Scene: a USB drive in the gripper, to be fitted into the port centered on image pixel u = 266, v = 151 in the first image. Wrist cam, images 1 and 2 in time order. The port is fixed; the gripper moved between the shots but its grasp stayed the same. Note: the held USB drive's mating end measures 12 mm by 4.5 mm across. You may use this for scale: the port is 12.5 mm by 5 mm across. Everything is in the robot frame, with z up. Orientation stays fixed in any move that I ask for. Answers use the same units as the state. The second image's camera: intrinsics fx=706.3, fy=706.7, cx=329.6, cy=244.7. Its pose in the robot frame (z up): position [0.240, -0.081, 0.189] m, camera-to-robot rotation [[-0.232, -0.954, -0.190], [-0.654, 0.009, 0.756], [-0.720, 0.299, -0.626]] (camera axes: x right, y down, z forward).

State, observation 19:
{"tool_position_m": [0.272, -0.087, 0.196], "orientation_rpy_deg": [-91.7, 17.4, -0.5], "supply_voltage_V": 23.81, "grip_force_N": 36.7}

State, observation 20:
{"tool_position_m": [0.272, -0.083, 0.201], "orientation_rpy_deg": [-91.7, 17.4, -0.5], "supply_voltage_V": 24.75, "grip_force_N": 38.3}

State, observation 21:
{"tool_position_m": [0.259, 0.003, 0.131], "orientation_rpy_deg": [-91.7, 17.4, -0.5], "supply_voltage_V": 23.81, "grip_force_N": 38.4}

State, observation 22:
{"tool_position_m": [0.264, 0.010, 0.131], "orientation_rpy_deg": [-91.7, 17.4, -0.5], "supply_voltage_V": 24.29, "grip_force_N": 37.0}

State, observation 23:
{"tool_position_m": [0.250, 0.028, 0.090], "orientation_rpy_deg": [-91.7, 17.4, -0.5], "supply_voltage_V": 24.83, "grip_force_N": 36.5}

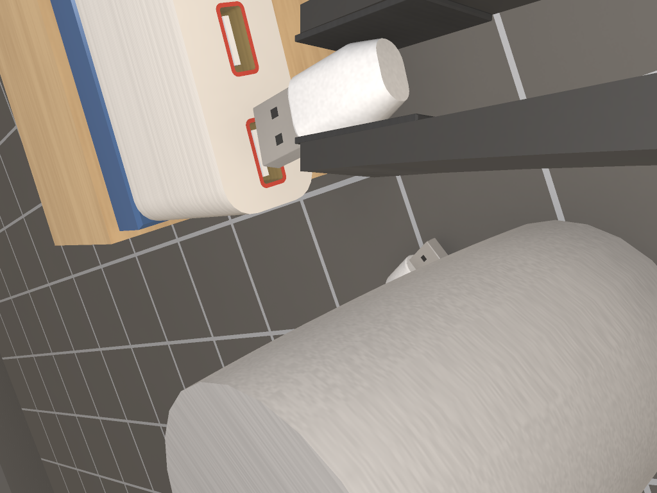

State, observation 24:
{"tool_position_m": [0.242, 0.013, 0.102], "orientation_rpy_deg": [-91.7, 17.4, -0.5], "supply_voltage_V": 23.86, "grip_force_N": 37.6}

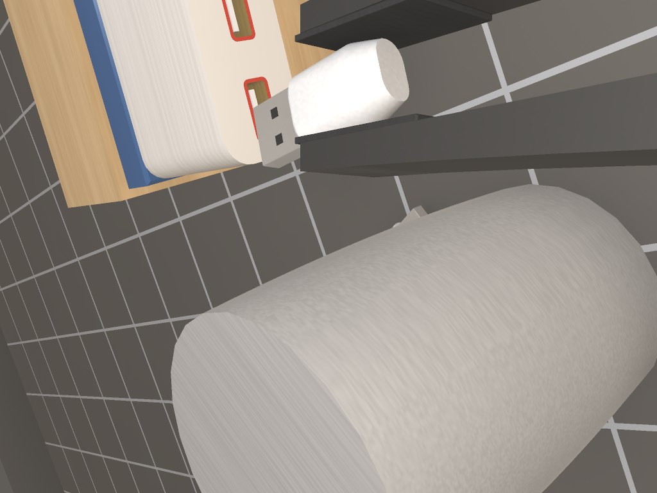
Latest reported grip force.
37.6 N
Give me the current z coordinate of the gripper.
0.102
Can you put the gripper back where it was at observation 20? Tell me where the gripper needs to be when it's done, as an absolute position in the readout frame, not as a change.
[0.272, -0.083, 0.201]
